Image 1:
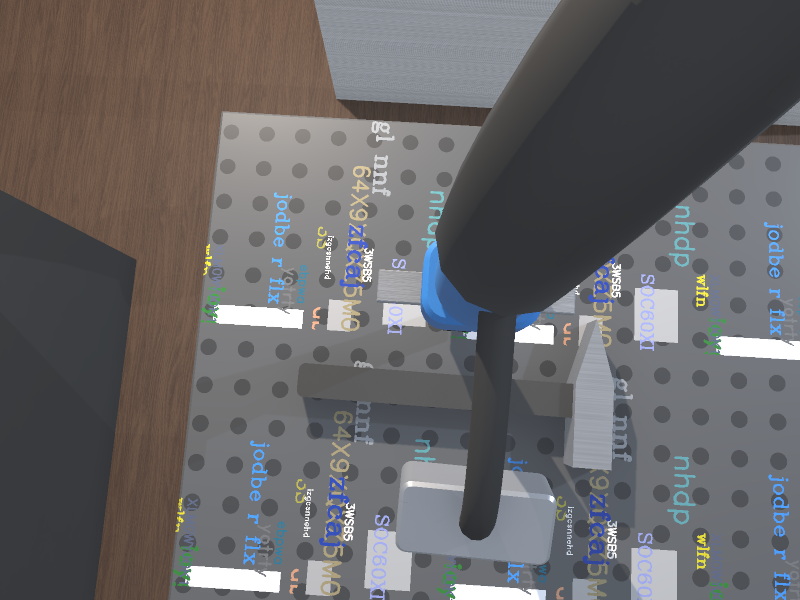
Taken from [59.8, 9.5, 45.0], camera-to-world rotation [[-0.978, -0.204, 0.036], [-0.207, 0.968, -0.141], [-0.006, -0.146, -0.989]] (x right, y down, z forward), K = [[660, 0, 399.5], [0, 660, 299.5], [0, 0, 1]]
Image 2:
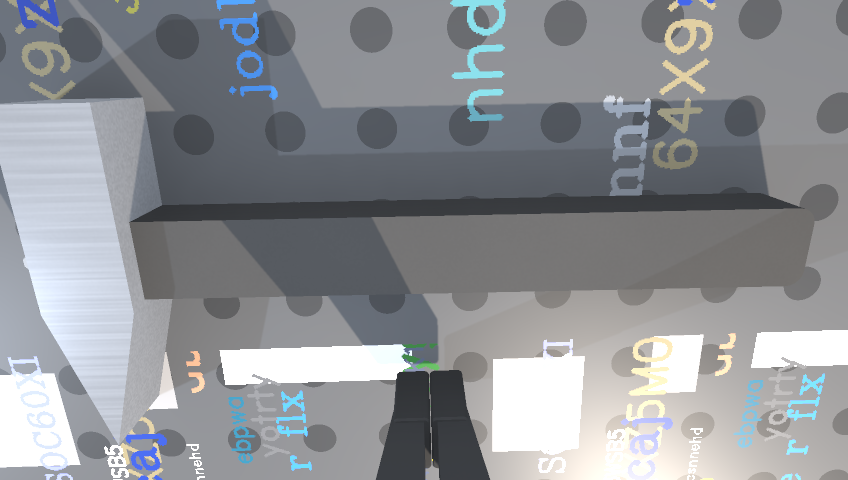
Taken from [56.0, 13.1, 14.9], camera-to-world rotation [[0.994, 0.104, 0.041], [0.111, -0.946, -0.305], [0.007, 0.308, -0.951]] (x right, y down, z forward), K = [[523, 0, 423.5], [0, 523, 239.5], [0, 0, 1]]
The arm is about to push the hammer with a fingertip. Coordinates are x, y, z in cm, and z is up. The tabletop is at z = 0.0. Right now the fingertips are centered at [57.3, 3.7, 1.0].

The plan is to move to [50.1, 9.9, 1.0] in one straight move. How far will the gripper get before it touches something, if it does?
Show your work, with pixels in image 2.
Path of the gripper's tip: [429, 393] to [187, 170]
Height above the table: 1.0 cm to 1.0 cm
After 4.0 cm, a finger hits the hammer at [360, 293].
Answer: About 4.0 cm

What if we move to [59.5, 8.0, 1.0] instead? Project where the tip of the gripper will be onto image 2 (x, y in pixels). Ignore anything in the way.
[521, 272]

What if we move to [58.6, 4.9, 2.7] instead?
[480, 397]
